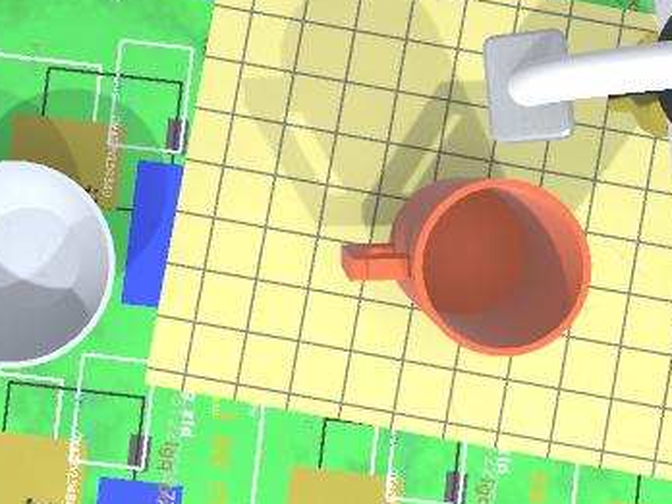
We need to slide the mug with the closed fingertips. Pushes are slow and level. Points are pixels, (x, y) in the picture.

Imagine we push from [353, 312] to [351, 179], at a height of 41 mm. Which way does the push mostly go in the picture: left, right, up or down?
up

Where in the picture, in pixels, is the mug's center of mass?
[464, 256]

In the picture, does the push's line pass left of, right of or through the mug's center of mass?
Left of it

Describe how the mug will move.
It slides, and turns clockwise by about 50° (seen from above).
